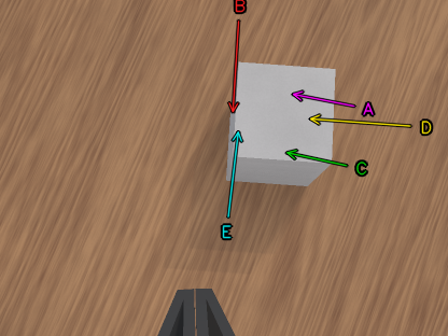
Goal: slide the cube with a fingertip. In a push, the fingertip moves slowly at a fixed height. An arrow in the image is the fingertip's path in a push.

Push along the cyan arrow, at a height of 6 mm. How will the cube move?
It slides, and turns clockwise by about 40° (seen from above).
